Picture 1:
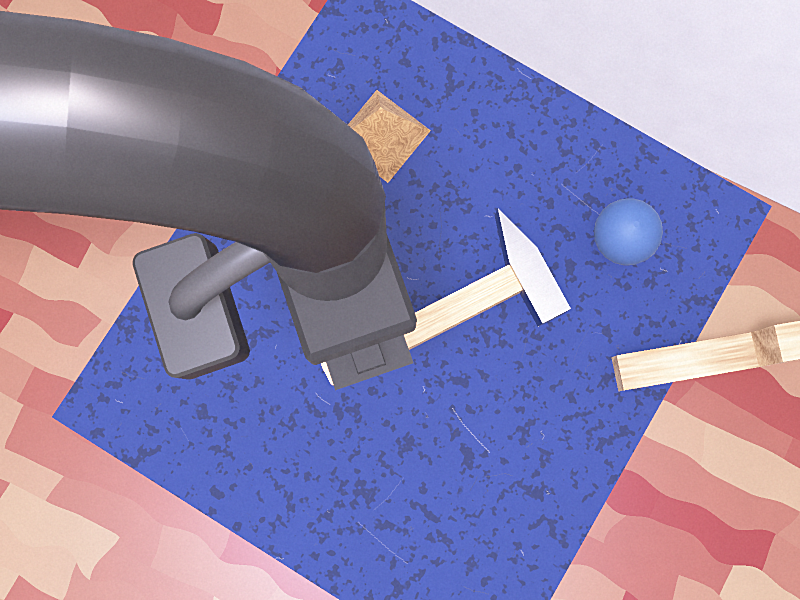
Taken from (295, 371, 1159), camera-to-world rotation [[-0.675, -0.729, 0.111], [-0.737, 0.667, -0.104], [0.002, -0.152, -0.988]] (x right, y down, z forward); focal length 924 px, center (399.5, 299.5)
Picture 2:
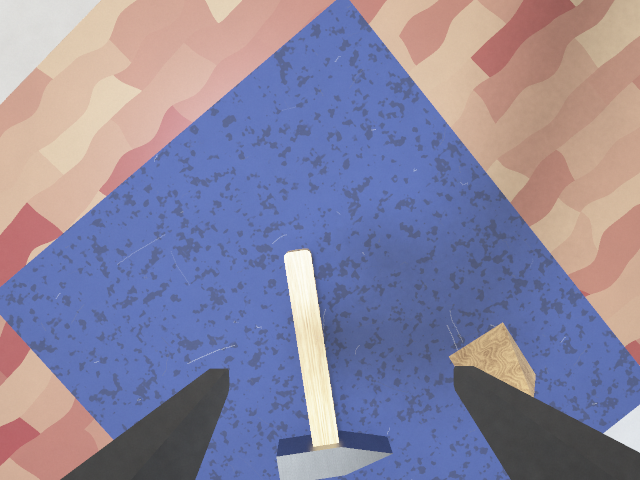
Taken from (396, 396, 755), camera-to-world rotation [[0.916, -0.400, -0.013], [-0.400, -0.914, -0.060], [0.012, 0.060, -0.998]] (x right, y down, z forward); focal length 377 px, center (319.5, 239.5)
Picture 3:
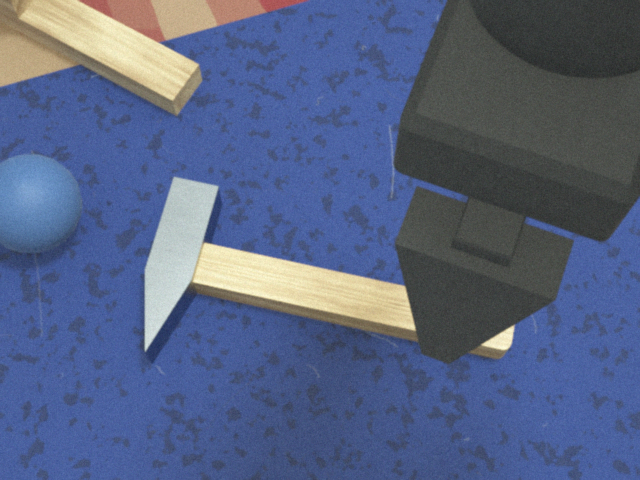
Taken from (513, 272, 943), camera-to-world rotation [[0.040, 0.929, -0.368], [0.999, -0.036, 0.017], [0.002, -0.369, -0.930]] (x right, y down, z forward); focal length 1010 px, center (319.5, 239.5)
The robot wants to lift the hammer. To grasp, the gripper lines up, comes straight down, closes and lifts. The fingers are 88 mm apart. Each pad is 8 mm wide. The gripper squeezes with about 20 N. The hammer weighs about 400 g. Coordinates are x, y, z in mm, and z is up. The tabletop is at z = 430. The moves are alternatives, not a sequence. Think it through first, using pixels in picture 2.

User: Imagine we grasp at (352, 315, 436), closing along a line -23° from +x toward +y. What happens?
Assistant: Open fingertips: (255, 325) and (357, 324)
Their height above the table: 6 mm
Way in: clear.
The fingers overlap it by 12 mm from their tips.
Width at the pads: 24 mm
Once gripped, the pads press on it about 10° from head-on.
Weight: about 400 g
Center of mass: (322, 443), 103 mm horizontally from the middle of where it's gripped
That's more twist than the pads can resist.
Answer: It swings in the fingers, since they grip too far from its center of mass.

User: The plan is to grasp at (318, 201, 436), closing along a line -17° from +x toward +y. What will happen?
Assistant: Open fingertips: (273, 462) and (372, 450)
Their height above the table: 6 mm
Way in: a finger hits the hammer at (375, 460).
Answer: A finger hits the hammer on the way in.
